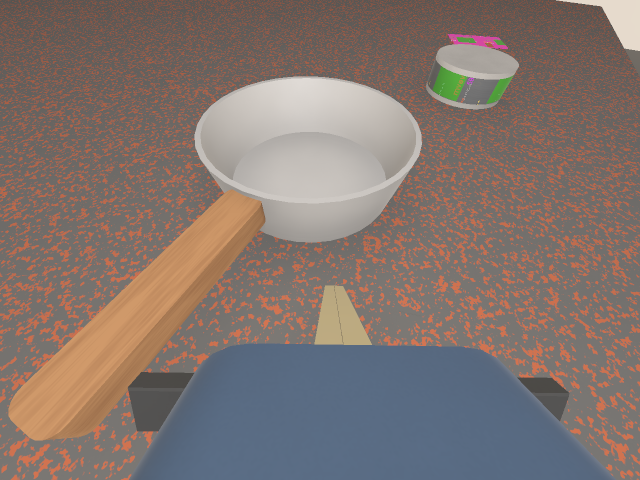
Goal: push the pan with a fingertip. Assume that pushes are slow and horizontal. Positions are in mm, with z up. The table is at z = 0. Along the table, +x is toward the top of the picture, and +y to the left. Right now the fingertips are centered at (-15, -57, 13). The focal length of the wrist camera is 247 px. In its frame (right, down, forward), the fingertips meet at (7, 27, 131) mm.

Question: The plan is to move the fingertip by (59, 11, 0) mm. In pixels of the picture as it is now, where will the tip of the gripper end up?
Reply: (314, 209)

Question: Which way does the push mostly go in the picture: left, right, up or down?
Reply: up

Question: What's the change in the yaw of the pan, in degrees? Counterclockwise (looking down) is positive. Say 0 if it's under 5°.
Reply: 0

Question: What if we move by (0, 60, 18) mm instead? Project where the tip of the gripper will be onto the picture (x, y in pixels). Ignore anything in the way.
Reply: (207, 274)

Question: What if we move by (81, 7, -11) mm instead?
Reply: (319, 197)

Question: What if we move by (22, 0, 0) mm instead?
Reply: (332, 256)
